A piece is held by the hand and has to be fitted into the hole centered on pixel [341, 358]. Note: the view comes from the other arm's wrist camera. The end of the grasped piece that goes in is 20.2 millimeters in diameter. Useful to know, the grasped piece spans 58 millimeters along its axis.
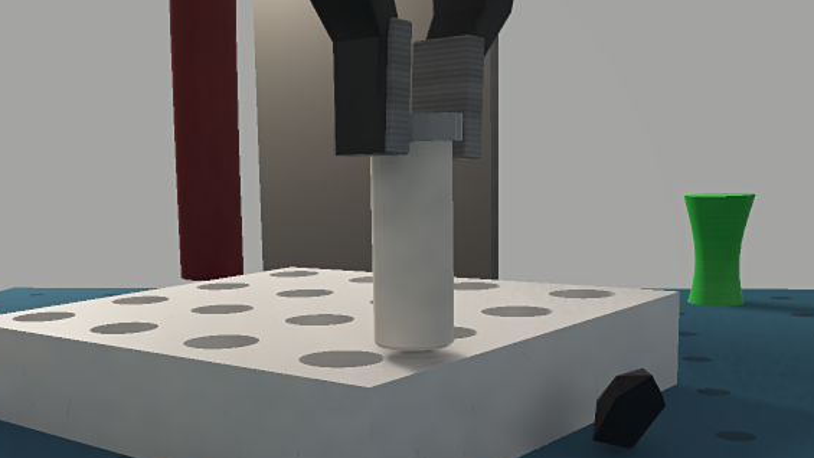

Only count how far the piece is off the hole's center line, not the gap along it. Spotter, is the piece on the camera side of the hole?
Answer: No
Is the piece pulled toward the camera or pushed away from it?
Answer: pushed
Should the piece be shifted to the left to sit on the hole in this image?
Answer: Yes
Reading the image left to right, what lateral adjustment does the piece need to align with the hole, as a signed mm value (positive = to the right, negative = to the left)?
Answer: -18.4 mm
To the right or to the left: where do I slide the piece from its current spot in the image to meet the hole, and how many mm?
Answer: To the left, 18.4 mm
